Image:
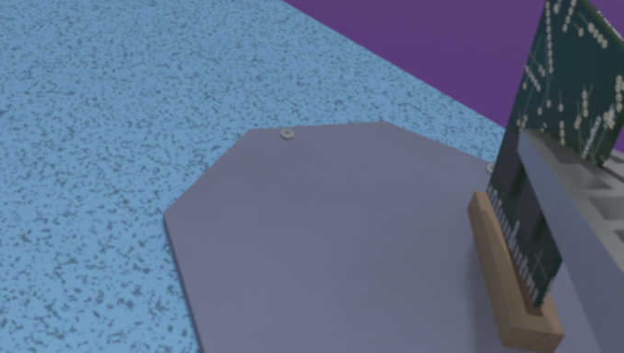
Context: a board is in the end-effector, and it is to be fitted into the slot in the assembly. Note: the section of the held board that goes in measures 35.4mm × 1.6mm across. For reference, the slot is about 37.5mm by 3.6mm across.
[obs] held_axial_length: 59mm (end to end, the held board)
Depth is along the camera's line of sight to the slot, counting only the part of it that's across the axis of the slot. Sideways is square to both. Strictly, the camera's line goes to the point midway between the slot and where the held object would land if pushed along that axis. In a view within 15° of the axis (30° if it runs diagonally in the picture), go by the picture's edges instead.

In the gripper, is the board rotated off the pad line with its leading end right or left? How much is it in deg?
0°
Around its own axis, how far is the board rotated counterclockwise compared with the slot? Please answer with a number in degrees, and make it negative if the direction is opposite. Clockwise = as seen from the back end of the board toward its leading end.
6
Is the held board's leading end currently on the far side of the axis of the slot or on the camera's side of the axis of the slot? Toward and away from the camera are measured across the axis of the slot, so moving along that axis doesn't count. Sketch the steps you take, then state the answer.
Leading end at (511, 244), slot at (515, 253)
Gap along the axis ≈ 4.2 mm
Pushed straight in, it lands at (504, 257)
Its miss has a component of 8.8 px towards the camera
Scale that way ≈ 2.61 px/mm
Offset = 8.8 / 2.61 = 3.4 mm
So: camera's side
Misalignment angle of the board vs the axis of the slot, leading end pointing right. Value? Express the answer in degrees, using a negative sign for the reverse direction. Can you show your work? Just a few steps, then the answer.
Leading end at (511, 244)
50 mm back along its center line: (581, 55)
If it were straight, that would be at (611, 52)
The difference has a component of 25.3 px left
At about 5.93 px/mm, that's 25.3 / 5.93 = 4.3 mm
Its back end leans asin(4.3 / 50) = 5° that way, so its leading end points right
So: 5
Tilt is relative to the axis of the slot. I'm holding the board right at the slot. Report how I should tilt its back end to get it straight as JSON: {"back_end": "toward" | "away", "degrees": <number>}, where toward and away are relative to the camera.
{"back_end": "away", "degrees": 6}
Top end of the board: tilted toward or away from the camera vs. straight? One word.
toward
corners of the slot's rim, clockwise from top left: (492, 201), (506, 203), (544, 317), (527, 314)
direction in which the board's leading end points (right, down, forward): [0.00, 0.78, 0.63]
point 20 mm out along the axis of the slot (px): (550, 188)
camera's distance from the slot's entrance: 17.4 cm
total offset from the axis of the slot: 3.8 mm
